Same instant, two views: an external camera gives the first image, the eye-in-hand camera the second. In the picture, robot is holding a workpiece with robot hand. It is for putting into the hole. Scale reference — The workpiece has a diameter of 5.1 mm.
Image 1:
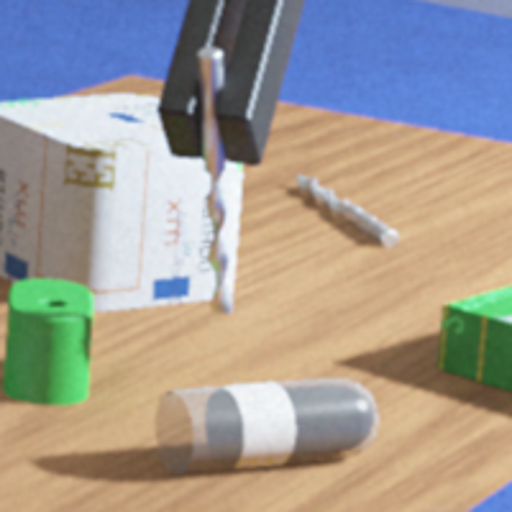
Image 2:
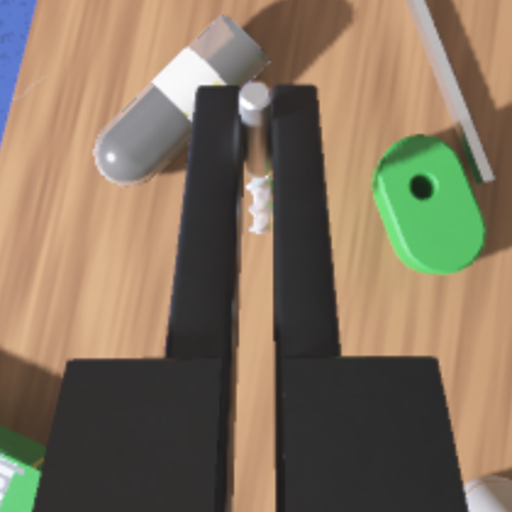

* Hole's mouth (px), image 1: (53, 302)
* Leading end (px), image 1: (221, 311)
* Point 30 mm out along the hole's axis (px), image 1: (61, 176)
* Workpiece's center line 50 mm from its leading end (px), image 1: (212, 116)
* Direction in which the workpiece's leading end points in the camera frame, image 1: [0.09, 0.91, 0.40]
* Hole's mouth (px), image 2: (423, 186)
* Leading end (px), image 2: (260, 229)
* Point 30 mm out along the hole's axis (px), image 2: (444, 171)
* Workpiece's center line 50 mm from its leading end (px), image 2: (257, 136)
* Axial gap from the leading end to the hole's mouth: 2 mm
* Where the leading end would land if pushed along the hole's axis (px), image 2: (261, 229)
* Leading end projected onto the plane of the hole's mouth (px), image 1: (220, 318)
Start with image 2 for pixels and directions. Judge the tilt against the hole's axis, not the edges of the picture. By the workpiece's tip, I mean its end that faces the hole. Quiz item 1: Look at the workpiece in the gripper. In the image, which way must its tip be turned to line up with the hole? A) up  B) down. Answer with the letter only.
A
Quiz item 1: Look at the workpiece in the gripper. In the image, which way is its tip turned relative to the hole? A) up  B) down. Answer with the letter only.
B
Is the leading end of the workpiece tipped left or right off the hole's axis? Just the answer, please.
Left
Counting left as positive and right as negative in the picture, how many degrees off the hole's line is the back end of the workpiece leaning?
-2°
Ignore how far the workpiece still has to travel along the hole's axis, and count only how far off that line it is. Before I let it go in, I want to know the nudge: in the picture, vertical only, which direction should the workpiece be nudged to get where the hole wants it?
Up
